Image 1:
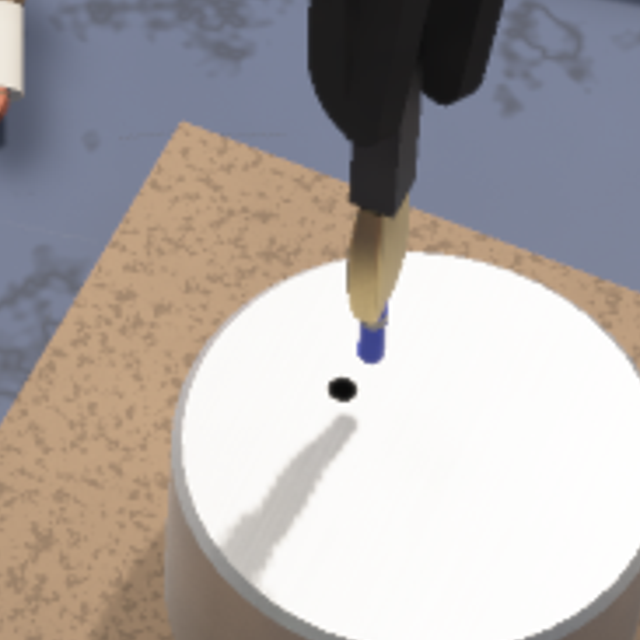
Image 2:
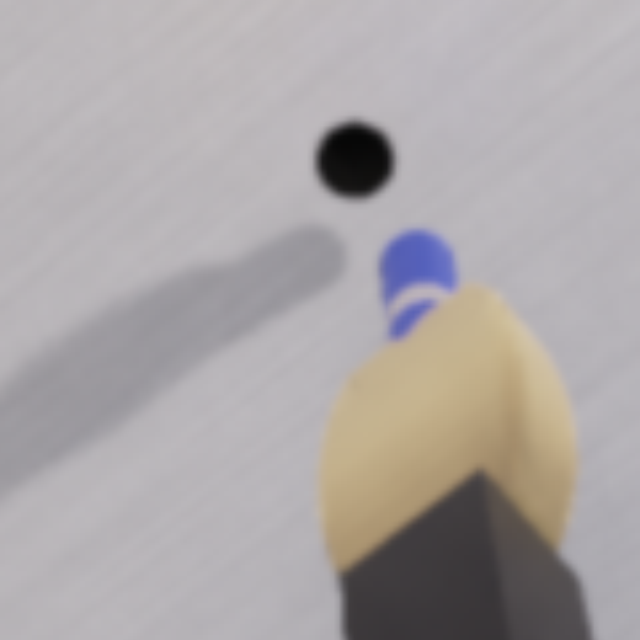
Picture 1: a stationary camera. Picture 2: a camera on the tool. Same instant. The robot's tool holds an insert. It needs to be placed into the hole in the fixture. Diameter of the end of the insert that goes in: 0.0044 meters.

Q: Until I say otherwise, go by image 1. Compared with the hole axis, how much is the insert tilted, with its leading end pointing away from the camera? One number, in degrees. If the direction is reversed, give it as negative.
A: -2
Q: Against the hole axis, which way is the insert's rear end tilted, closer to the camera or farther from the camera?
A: Farther
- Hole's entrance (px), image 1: [342, 389]
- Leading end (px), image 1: [370, 354]
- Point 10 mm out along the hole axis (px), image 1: [346, 352]
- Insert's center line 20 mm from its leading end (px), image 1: [376, 273]
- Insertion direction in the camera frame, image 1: [-0.04, 0.59, 0.81]
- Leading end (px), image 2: [417, 265]
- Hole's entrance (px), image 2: [355, 160]
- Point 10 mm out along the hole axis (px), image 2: [362, 227]
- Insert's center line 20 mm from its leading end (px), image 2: [436, 406]
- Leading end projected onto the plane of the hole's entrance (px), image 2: [407, 194]
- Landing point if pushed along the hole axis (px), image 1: [366, 392]
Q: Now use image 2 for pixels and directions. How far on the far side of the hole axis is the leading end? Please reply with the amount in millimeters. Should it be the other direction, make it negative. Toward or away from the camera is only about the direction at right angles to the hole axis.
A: 2.5
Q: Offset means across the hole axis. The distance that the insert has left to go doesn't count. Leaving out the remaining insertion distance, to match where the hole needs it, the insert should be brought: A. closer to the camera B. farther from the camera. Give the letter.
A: A
